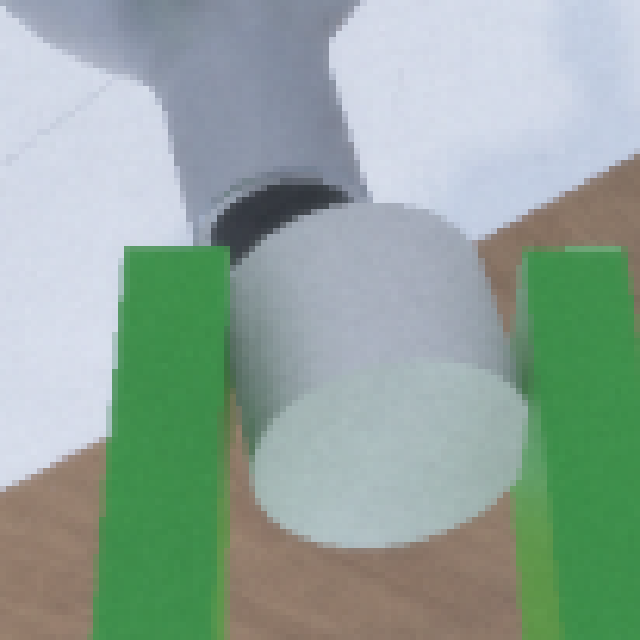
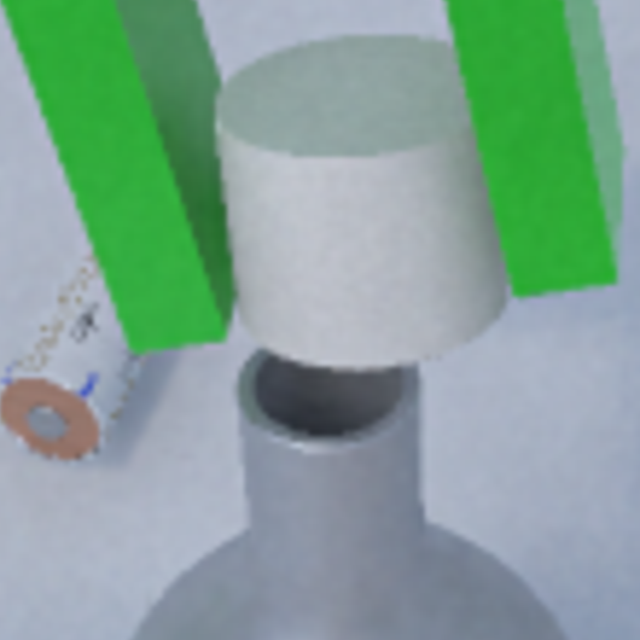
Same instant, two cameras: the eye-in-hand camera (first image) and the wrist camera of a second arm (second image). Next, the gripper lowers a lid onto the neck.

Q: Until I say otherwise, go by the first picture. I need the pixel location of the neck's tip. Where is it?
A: (283, 228)
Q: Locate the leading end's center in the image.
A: (353, 298)
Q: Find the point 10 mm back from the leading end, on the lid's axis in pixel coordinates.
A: (375, 385)
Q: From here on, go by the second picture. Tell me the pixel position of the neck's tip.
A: (328, 383)
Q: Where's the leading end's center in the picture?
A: (373, 300)
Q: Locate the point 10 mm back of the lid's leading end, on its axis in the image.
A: (364, 186)
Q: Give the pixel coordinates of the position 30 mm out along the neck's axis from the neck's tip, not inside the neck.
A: (311, 78)
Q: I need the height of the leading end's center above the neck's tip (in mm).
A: 8.6
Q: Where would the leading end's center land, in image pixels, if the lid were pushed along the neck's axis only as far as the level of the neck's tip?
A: (376, 380)
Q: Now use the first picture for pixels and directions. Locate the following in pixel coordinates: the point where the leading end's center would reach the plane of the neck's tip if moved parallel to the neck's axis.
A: (329, 216)
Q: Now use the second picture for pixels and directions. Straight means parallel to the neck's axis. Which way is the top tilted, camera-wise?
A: Away from the camera.
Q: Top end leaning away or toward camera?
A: away
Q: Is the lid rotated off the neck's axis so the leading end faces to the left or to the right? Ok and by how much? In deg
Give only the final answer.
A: 2 deg right
